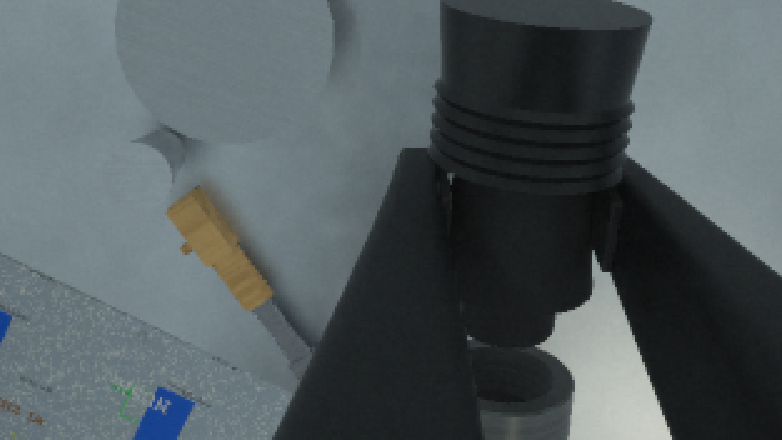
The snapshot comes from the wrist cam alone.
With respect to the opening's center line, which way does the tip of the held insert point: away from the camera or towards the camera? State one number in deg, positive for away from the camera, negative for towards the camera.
1
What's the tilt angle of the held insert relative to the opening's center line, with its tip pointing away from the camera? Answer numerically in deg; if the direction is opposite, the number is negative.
1
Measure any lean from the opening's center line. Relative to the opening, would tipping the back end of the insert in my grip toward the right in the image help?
No
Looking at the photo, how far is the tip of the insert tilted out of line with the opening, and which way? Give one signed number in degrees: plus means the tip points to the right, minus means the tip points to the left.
-2°
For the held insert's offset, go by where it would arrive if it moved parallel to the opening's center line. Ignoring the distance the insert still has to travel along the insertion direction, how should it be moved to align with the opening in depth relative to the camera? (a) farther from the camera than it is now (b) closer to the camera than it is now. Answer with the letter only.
b
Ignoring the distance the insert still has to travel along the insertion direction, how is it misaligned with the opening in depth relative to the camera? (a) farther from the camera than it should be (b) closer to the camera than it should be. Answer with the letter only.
a
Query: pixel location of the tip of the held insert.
[503, 323]
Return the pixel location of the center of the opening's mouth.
[500, 373]
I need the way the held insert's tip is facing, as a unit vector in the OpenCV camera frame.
[-0.07, 0.94, 0.33]
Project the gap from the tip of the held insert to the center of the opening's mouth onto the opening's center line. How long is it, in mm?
6.2 mm
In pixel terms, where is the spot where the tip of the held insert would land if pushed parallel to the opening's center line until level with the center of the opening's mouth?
[500, 357]
